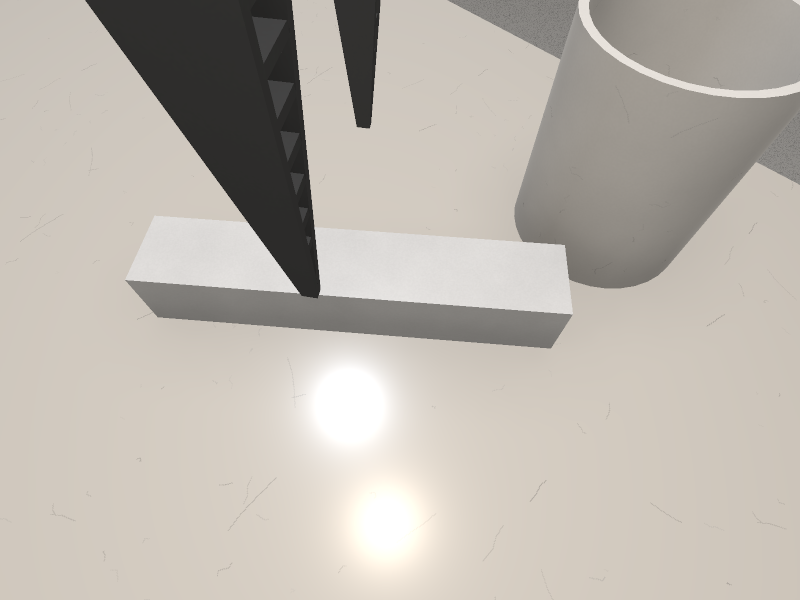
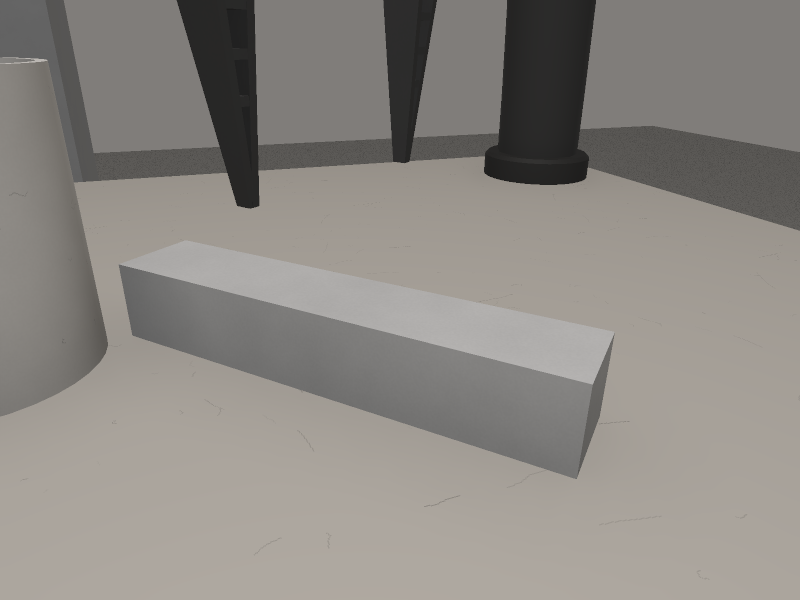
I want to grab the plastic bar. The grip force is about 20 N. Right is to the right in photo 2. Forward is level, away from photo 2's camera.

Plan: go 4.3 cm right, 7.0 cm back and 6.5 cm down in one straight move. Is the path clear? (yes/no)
no
